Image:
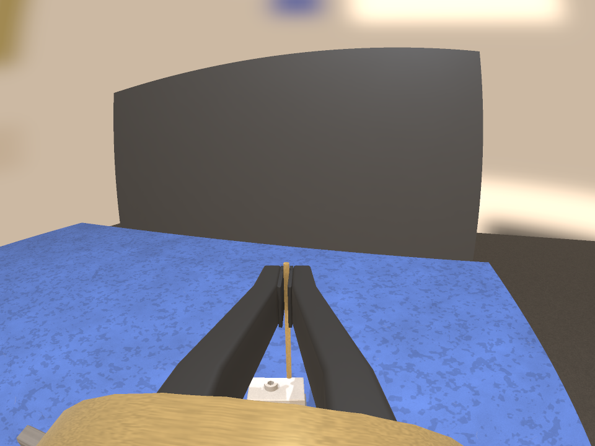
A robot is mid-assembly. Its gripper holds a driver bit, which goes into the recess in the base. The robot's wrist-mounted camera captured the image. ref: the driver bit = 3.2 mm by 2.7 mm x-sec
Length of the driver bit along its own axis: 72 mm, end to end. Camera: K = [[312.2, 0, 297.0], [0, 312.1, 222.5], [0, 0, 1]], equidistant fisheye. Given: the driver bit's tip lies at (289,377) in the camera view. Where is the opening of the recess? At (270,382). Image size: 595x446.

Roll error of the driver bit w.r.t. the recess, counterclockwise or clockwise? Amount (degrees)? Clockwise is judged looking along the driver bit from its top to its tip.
Hard to tell from this view: somewhere between 21 deg clockwise and 45 deg counterclockwise. I'd look again from closer, or from another side.

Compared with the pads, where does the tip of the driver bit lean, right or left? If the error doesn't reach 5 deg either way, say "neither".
neither

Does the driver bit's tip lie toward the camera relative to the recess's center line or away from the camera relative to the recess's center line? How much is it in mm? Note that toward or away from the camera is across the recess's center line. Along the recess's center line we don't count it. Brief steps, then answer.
Tip at (289,377), recess at (270,382)
Gap along the axis ≈ 2.5 mm
Pushed straight in, it lands at (289,380)
Its miss has a component of 1.5 px away from the camera
Scale that way ≈ 1.11 px/mm
Offset = 1.5 / 1.11 = 1.4 mm
Answer: 1.4 mm away
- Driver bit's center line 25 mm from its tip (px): (288,343)
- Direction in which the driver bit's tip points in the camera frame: [0.01, 0.97, 0.22]
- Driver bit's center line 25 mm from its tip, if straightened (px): (288,343)
